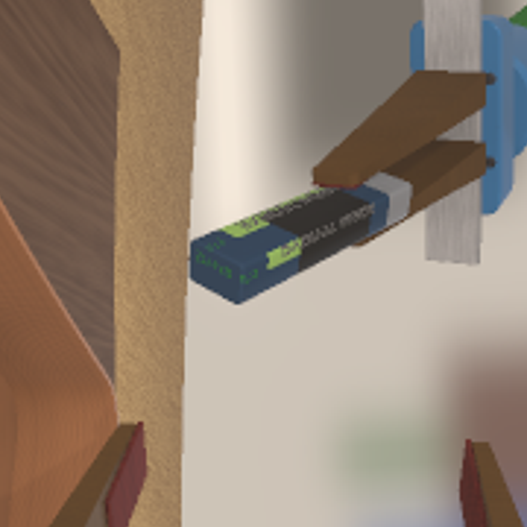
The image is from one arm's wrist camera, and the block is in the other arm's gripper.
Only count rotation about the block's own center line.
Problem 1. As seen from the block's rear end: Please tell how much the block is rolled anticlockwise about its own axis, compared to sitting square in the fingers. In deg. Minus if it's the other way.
12
